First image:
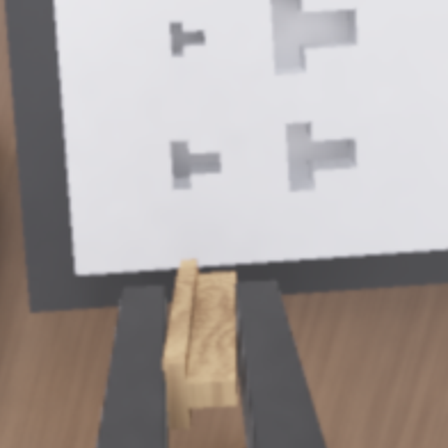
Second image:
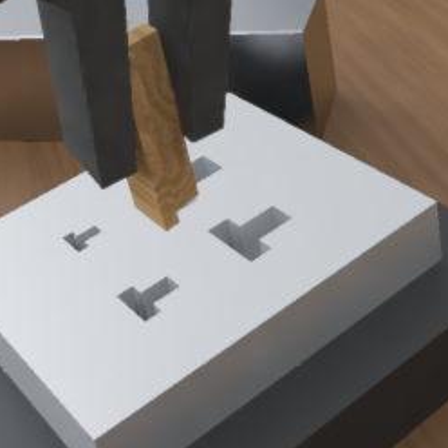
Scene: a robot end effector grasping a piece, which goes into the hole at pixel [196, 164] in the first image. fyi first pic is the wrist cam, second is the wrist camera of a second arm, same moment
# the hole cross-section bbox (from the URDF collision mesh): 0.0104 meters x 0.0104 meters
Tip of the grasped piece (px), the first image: (209, 283)
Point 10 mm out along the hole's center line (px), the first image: (196, 176)
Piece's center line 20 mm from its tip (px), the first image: (204, 342)
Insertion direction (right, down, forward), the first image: [-0.02, -0.06, 1.00]
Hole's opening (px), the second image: (152, 294)
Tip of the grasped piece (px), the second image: (171, 204)
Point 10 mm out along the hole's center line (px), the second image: (141, 254)
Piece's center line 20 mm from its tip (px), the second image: (146, 111)
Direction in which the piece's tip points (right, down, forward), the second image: [0.20, 0.85, 0.49]
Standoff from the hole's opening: 28.1 mm
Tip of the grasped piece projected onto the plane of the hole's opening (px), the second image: (200, 328)
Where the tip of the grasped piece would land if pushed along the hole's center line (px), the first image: (206, 231)
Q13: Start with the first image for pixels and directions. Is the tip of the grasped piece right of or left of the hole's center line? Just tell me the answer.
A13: Right
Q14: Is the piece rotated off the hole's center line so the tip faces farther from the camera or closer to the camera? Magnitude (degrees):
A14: 2.8° closer
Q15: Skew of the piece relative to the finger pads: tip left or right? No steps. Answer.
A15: Right
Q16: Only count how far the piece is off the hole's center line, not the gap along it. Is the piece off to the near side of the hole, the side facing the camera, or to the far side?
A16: far
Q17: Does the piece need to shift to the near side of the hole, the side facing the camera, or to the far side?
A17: near
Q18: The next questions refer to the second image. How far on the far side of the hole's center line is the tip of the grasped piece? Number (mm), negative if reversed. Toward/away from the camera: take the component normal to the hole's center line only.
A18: -12.4
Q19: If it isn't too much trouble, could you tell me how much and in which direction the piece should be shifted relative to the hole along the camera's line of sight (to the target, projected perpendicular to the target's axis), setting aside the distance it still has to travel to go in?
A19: 12.4 mm away from the camera
